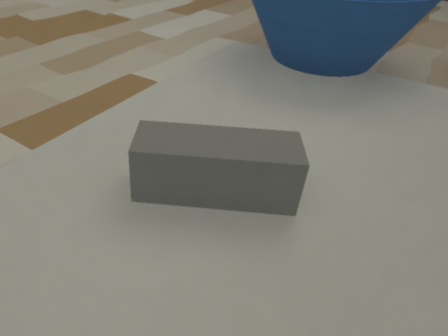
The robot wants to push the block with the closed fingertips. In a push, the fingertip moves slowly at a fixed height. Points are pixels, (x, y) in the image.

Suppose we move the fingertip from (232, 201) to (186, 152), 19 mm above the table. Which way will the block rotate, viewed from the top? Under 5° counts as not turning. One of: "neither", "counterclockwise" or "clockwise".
clockwise
